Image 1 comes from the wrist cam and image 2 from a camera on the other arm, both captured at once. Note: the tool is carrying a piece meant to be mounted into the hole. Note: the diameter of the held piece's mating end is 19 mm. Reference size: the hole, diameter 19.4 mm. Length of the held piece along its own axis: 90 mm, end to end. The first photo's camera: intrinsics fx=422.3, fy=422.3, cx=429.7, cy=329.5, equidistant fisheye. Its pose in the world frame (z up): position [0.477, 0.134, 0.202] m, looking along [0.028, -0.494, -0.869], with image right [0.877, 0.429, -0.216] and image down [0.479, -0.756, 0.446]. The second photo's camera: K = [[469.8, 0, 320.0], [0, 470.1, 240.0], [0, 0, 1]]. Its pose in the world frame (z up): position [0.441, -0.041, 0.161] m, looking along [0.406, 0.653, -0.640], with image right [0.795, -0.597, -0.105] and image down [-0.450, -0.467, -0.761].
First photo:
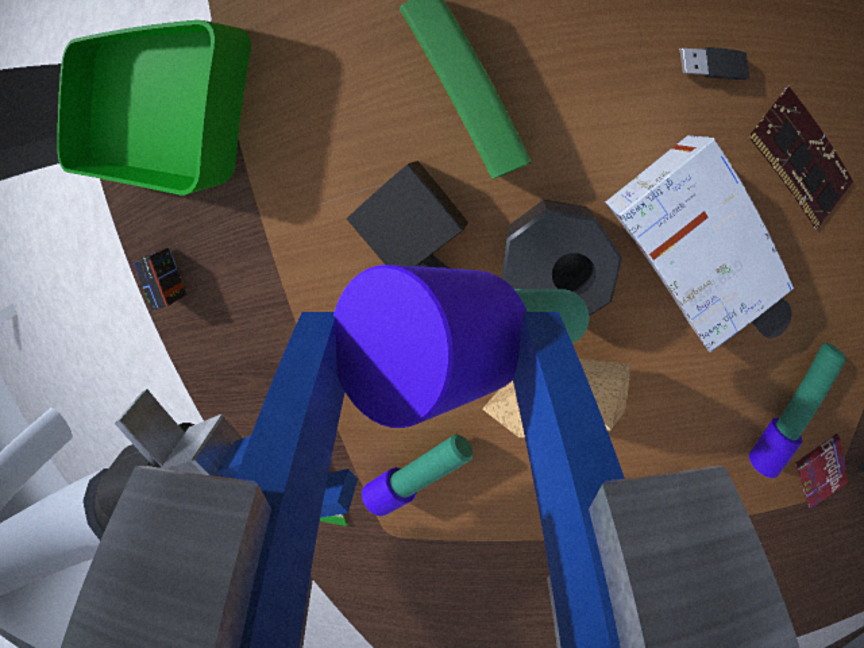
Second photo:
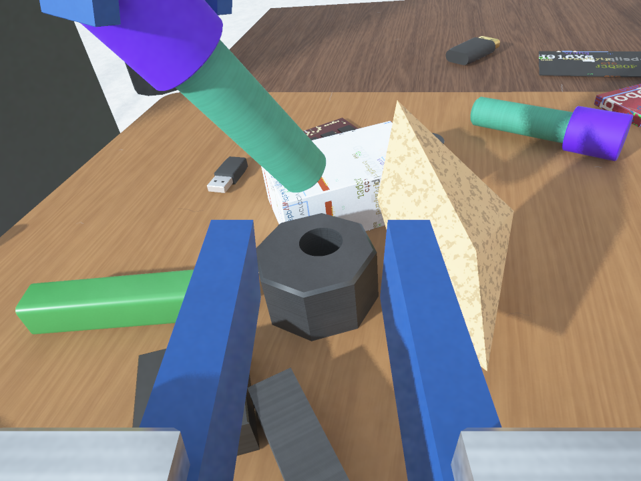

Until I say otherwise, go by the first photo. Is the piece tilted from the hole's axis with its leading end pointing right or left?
right
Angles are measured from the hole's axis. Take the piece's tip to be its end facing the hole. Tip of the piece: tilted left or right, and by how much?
Right by 17°
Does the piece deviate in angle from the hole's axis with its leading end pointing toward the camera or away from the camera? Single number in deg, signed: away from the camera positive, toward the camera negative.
+26
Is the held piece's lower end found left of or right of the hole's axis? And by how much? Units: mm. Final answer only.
left, 7.4 mm
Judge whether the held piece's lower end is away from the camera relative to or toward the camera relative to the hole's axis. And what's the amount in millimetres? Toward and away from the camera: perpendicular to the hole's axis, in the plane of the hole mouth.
0.0 mm
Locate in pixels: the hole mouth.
[574, 274]
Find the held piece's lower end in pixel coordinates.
[564, 317]
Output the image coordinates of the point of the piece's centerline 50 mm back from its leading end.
[497, 328]
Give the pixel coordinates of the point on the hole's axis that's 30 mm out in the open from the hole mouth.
[581, 301]
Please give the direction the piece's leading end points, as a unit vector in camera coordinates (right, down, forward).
[0.60, -0.08, 0.80]
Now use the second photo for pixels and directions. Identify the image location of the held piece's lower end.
[307, 173]
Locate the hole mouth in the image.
[320, 241]
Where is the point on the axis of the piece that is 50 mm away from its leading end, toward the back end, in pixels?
[214, 80]
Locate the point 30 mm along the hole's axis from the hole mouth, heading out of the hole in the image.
[313, 184]
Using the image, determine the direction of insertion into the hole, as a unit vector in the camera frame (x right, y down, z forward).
[0.10, 0.76, 0.64]
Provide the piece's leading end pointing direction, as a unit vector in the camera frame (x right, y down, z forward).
[0.54, 0.46, 0.71]
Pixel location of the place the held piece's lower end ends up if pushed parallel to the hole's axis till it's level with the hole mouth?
[318, 252]
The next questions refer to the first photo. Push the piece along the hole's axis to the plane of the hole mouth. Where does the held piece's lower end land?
[557, 278]
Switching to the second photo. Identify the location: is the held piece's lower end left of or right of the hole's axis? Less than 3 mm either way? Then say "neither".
neither
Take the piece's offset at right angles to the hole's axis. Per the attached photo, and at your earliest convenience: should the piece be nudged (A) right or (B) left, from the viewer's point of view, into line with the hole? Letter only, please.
A
